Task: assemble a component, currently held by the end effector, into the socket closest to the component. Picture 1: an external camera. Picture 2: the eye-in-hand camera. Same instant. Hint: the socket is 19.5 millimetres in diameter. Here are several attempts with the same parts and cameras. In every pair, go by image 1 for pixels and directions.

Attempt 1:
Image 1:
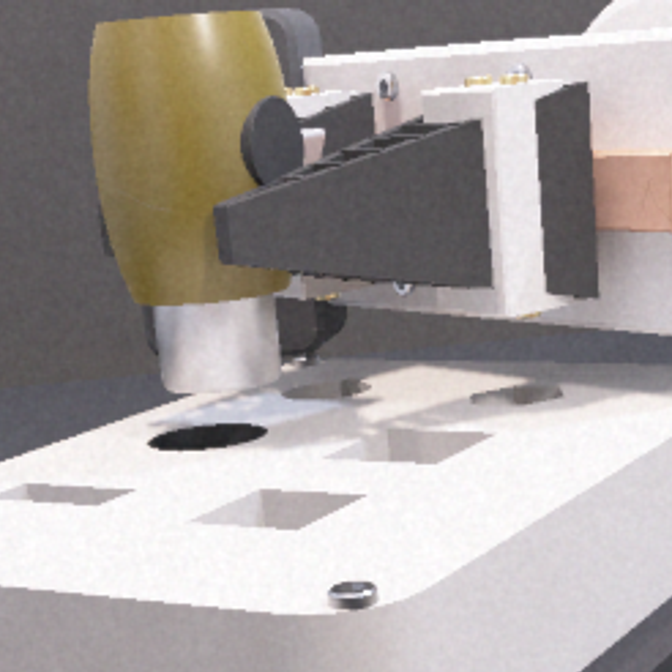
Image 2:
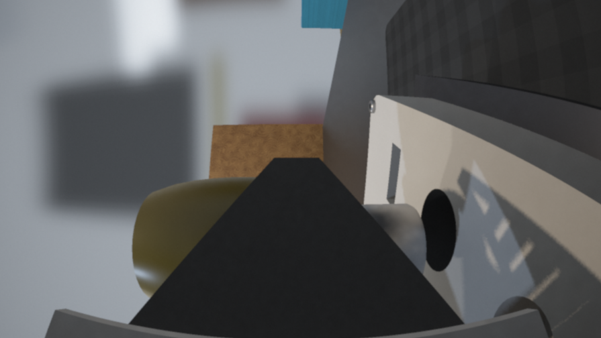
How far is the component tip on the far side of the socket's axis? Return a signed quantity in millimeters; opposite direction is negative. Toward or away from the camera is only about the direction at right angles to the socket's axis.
2.4

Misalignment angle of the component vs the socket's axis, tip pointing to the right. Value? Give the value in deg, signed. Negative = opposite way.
0

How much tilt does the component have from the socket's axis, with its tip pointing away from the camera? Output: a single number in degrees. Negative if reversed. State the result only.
0

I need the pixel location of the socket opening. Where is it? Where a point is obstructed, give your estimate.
[207, 436]

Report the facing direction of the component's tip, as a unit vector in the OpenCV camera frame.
[0.08, 0.94, 0.34]

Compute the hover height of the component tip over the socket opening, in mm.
8.1

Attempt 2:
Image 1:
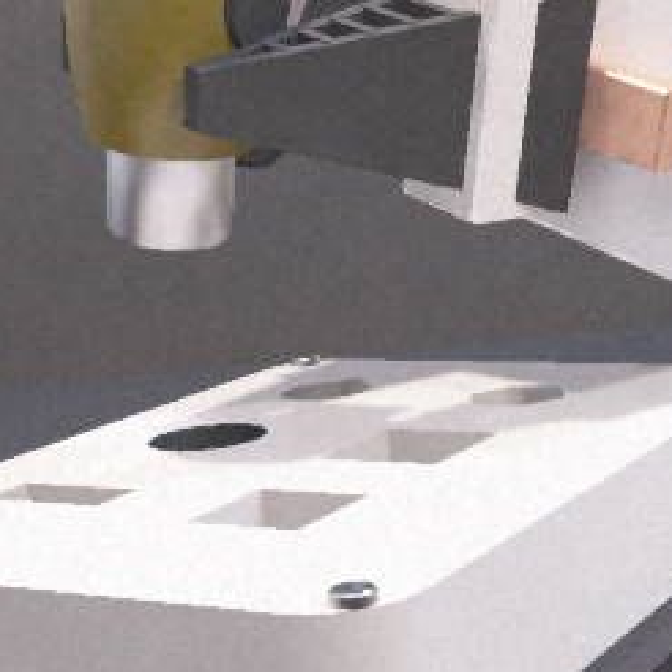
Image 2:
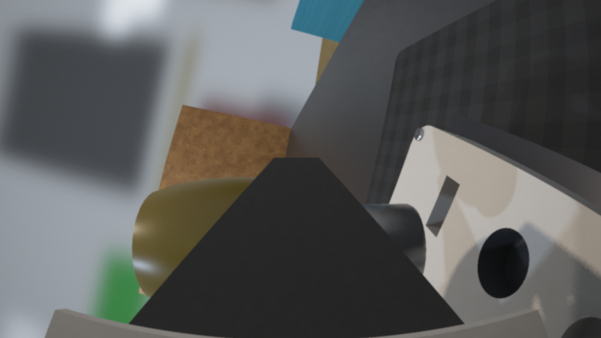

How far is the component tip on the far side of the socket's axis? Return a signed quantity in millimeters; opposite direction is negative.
0.4

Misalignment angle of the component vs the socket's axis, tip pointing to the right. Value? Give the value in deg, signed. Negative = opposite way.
-8

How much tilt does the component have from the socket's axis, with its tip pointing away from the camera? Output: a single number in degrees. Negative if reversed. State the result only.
13

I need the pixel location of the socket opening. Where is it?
[207, 436]

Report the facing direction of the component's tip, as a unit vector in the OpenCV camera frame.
[-0.10, 0.85, 0.52]

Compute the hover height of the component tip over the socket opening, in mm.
32.5
